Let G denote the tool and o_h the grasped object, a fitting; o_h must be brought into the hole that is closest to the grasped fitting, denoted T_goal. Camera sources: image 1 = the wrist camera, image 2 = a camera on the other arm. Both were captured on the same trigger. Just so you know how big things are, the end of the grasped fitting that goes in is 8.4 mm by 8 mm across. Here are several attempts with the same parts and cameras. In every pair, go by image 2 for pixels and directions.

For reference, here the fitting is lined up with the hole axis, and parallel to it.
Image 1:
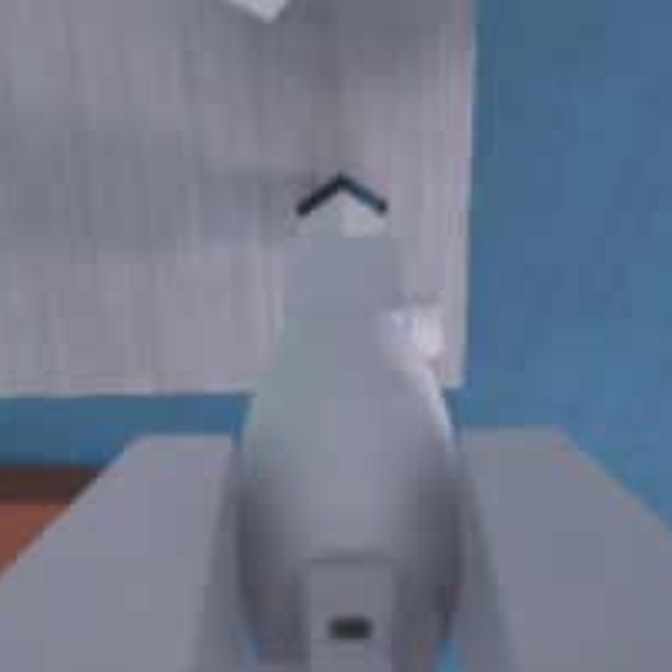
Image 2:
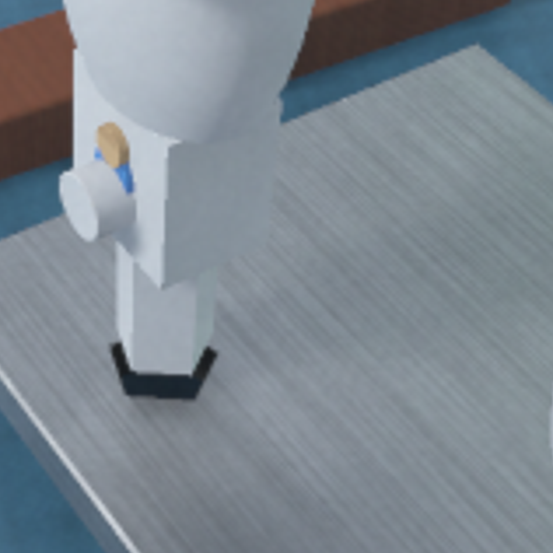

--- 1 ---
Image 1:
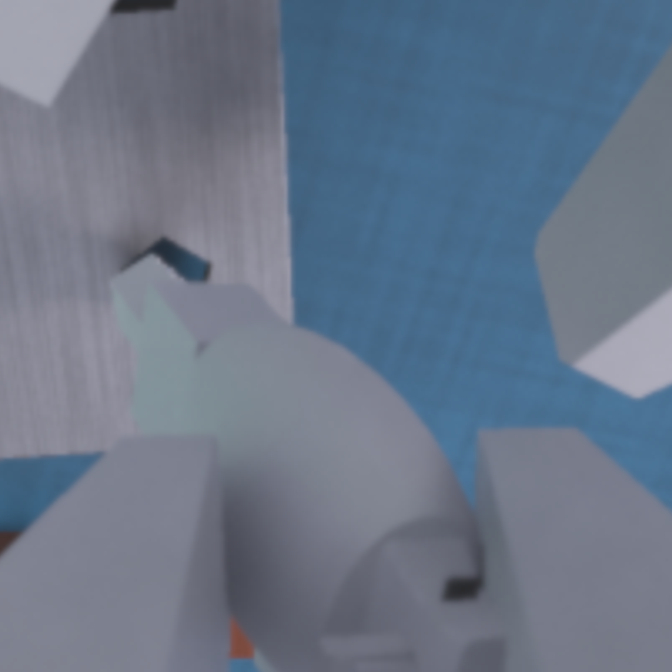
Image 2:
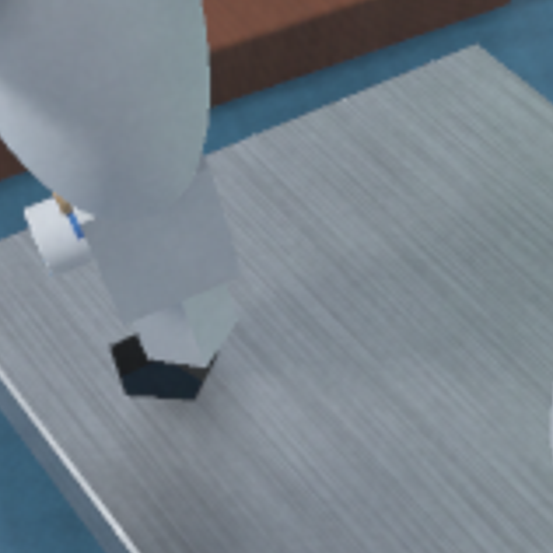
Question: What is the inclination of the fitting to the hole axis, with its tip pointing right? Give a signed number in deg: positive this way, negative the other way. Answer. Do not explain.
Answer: 12
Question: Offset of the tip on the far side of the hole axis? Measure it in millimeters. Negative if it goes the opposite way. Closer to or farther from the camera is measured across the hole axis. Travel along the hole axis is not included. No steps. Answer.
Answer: 0.8
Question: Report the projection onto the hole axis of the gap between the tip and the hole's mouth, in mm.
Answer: 3.6 mm

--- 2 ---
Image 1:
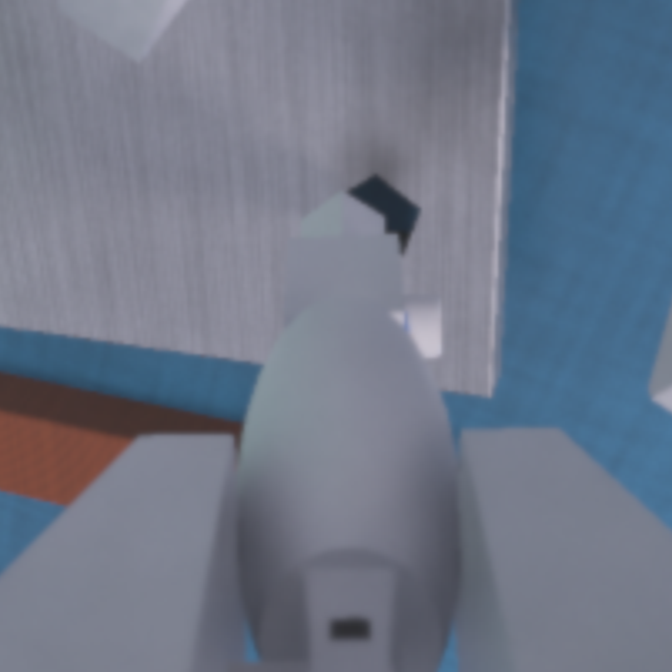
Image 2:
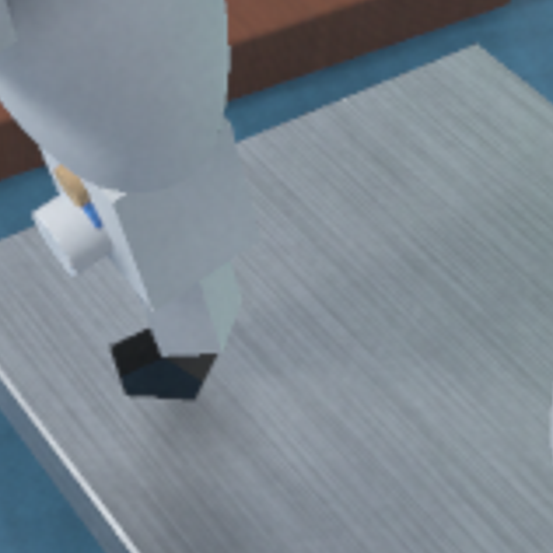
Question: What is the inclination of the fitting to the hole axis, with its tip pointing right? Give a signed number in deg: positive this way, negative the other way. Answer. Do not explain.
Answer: 12
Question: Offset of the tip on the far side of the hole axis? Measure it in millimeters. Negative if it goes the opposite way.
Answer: -0.3
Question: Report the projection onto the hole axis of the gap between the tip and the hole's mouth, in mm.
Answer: 5.9 mm

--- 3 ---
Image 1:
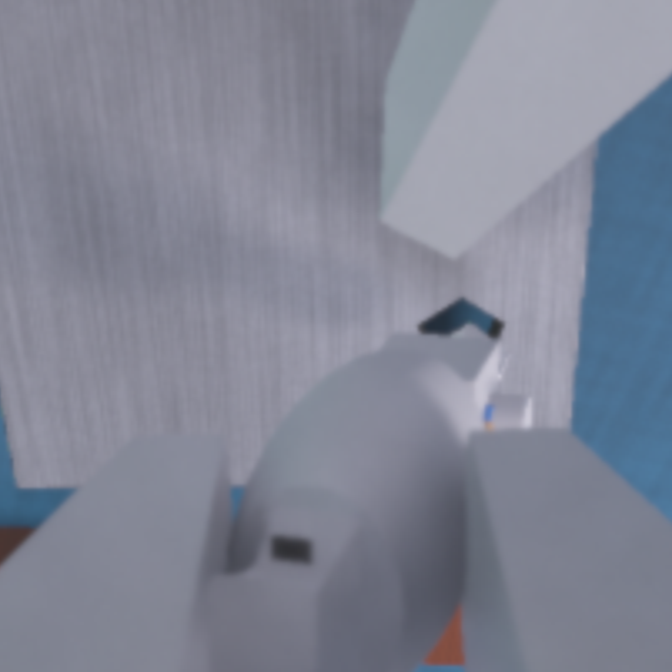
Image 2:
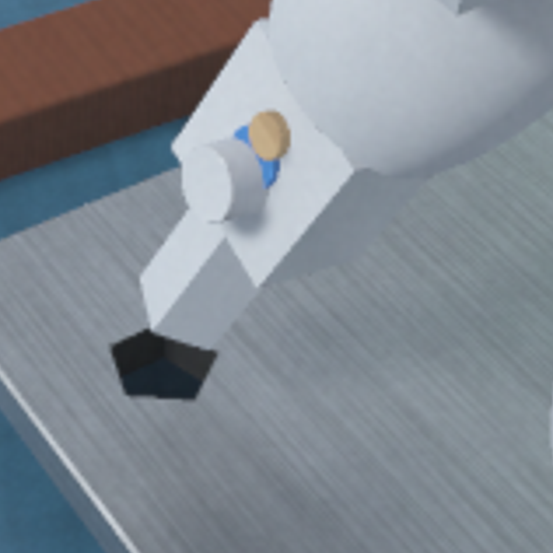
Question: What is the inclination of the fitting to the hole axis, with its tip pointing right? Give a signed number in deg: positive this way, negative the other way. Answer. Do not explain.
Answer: -22
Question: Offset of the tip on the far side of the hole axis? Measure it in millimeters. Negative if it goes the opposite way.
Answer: -2.5
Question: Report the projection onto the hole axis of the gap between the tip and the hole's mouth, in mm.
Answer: 9.7 mm

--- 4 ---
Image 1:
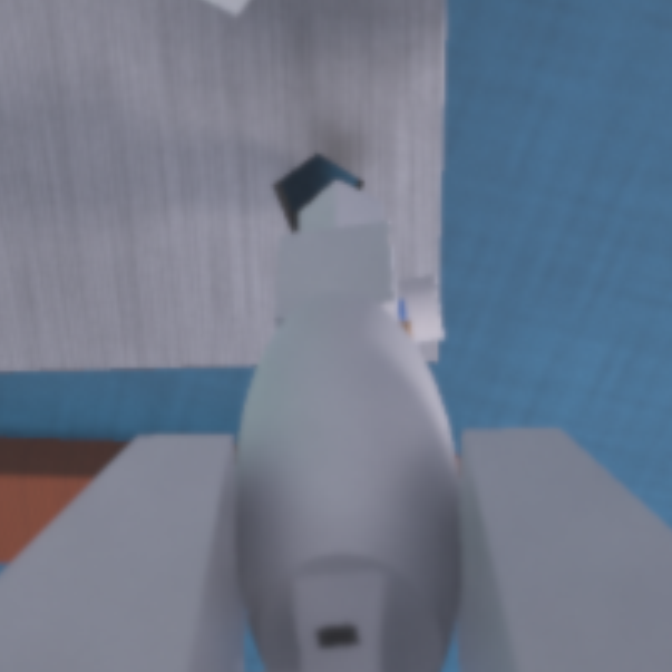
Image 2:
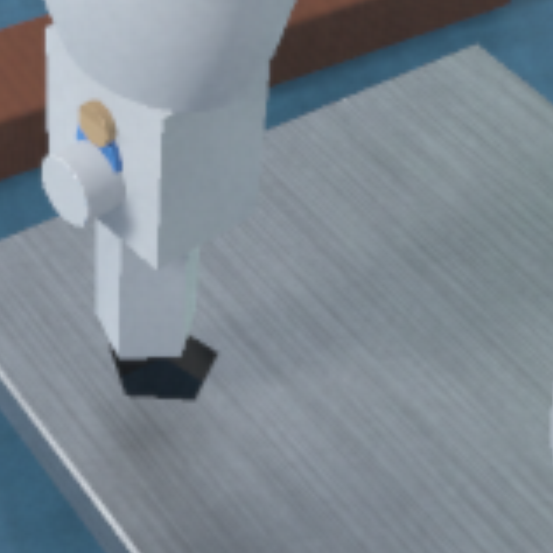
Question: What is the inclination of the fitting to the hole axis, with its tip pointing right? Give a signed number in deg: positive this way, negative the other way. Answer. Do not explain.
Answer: 0
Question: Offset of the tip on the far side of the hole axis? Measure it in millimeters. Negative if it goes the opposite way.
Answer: -2.2
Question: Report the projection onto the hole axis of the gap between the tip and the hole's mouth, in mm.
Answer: 6.8 mm
